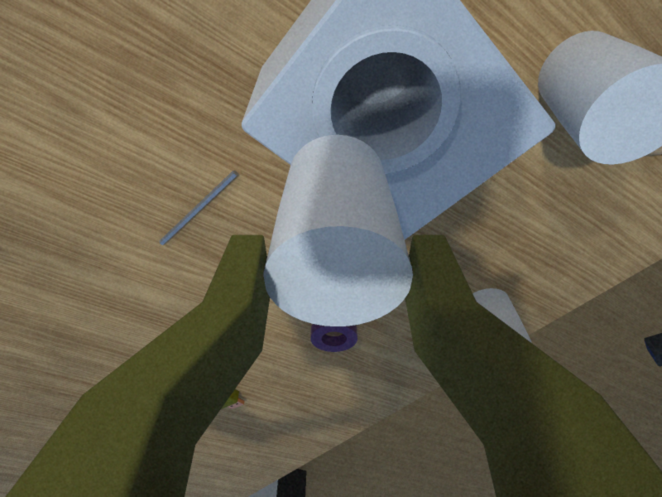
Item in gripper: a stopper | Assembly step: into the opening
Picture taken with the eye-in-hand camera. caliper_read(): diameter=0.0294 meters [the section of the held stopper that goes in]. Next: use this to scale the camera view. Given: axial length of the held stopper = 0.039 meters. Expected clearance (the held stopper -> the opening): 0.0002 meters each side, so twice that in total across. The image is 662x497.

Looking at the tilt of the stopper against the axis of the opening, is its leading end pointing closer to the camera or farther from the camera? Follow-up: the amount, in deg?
0°
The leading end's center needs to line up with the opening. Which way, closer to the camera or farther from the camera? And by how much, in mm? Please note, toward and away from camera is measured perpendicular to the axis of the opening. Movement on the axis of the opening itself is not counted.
14 mm closer
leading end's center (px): [336, 178]
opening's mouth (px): [385, 111]
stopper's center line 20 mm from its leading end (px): [337, 223]
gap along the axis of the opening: 8 mm
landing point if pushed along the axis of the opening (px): [336, 163]
